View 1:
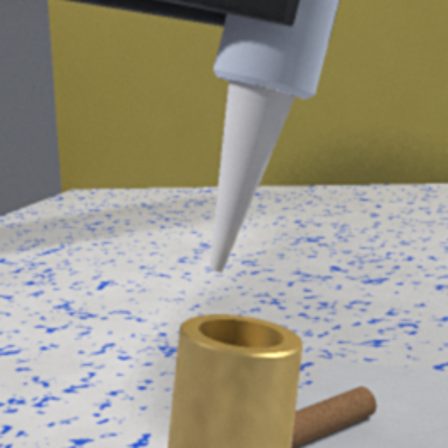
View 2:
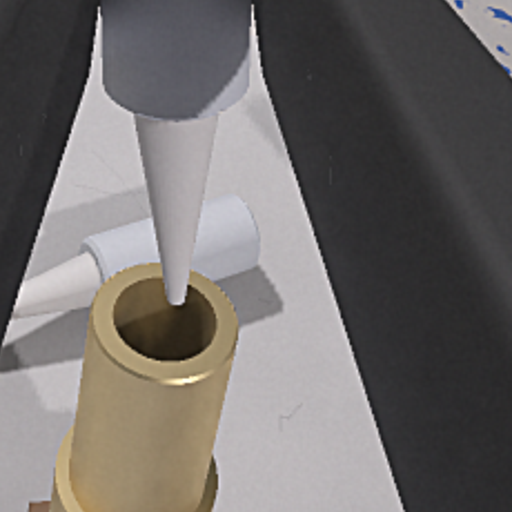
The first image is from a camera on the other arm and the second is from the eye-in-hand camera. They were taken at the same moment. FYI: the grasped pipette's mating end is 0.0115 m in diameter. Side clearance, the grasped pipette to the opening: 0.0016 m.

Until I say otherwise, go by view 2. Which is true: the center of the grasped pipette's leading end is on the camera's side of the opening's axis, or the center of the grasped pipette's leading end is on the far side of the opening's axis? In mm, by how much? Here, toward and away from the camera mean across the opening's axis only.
camera's side, 5.4 mm

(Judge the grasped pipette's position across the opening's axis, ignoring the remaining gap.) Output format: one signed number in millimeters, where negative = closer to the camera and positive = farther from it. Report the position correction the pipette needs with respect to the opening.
5.4

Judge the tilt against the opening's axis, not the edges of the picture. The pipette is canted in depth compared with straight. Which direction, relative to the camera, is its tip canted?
Toward the camera

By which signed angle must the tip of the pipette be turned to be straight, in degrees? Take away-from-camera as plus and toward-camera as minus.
+5°

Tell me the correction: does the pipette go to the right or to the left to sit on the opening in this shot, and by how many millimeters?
To the left, 1.0 millimeters

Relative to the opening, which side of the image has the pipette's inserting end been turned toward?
Right

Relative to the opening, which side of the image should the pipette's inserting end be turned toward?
Left
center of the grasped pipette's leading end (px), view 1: [216, 270]
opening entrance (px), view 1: [241, 332]
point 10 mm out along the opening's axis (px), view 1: [247, 275]
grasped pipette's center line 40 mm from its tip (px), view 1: [273, 42]
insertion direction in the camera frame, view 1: [-0.09, 0.99, 0.11]
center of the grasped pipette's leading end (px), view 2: [176, 298]
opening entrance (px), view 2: [165, 317]
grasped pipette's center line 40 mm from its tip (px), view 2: [176, 27]
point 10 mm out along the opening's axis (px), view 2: [174, 265]
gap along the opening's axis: 9.8 mm
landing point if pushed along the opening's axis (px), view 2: [166, 350]
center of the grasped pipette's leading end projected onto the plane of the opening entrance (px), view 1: [210, 326]
